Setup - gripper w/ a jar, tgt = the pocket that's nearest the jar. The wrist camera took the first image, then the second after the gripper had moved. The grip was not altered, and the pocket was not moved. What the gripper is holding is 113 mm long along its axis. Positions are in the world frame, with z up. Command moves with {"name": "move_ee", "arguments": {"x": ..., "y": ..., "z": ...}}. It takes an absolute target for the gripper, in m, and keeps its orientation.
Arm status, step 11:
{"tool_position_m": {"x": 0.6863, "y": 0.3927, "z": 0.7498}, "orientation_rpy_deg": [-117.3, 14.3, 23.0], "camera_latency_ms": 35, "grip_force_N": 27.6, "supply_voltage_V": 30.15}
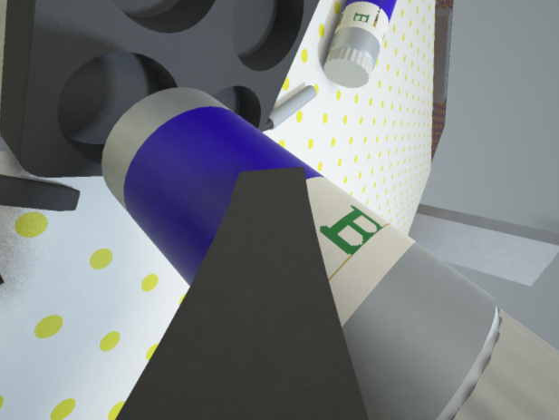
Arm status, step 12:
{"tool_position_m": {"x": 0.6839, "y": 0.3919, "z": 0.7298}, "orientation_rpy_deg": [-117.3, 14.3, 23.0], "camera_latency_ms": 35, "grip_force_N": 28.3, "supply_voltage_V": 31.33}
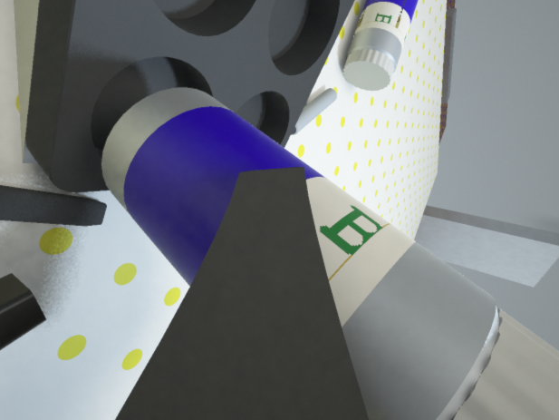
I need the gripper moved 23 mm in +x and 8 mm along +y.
{"name": "move_ee", "arguments": {"x": 0.7069, "y": 0.3999, "z": 0.7298}}
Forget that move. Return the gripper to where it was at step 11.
{"name": "move_ee", "arguments": {"x": 0.6863, "y": 0.3927, "z": 0.7498}}
